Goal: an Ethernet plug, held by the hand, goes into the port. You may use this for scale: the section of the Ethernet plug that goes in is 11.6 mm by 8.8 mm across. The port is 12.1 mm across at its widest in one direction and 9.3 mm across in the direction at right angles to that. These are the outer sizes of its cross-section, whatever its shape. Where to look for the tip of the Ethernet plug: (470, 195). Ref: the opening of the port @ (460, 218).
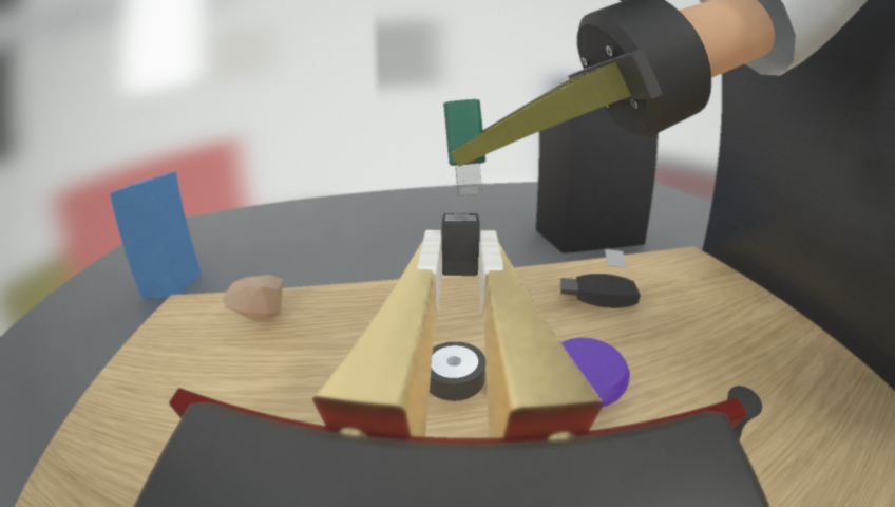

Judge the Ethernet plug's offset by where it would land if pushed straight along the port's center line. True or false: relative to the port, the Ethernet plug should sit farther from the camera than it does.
False
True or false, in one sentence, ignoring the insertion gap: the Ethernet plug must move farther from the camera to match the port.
False, it must not move farther from the camera.
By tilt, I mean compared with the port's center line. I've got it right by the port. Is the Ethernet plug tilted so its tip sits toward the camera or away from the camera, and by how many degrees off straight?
Tip toward the camera, 12°
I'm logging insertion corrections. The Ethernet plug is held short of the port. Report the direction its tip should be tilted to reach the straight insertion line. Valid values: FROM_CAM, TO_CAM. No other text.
FROM_CAM
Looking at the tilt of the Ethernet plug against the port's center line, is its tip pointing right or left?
Right
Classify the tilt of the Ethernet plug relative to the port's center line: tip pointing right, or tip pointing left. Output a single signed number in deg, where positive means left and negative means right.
-5
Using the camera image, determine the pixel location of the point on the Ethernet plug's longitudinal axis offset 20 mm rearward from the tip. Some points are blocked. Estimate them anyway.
(466, 153)
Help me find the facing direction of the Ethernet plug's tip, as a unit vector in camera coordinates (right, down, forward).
[0.09, 0.98, 0.19]
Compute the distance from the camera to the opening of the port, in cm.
13.7 cm
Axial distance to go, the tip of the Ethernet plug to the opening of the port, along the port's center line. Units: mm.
5.4 mm
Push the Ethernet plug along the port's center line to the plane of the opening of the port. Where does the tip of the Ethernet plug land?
(470, 205)
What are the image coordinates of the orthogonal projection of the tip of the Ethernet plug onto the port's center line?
(460, 205)
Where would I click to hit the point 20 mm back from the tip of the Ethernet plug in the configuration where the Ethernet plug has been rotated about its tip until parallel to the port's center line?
(470, 153)
